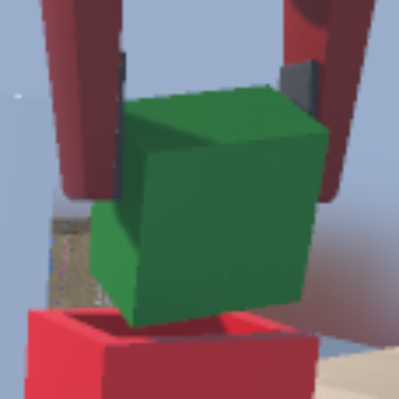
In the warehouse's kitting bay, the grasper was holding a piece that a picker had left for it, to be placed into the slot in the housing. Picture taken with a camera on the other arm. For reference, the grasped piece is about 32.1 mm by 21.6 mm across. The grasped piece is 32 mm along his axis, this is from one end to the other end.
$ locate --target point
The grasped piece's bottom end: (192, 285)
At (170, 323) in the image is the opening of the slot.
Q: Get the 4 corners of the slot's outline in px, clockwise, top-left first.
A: (62, 314), (216, 310), (281, 332), (117, 338)

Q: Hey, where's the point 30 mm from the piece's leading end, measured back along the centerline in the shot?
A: (210, 127)

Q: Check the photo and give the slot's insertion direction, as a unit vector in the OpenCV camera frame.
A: [-0.04, 0.96, 0.26]

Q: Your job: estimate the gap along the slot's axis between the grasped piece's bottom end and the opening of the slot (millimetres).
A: 7 mm

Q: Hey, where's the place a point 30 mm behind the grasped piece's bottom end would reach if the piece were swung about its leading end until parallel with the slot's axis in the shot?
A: (206, 114)

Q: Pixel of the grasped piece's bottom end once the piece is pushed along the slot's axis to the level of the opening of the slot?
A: (188, 324)

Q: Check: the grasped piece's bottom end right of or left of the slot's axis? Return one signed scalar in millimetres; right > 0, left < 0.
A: 3

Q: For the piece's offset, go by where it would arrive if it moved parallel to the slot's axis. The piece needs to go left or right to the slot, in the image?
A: Left

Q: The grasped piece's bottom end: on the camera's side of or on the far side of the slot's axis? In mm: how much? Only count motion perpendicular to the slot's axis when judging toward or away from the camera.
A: Hard to tell from this view: probably between 12 mm to the camera's side and 4 mm to the far side. A closer look or another angle would help.

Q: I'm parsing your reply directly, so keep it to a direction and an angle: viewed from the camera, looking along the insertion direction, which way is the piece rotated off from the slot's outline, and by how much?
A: clockwise 4°

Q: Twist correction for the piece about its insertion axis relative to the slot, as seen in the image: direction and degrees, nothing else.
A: counterclockwise 4°

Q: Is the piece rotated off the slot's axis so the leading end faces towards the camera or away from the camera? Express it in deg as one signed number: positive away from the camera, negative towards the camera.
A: 21

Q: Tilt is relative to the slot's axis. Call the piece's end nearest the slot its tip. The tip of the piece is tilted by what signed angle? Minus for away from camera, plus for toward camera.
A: -21°

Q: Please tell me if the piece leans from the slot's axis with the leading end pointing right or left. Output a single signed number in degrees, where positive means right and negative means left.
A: -1
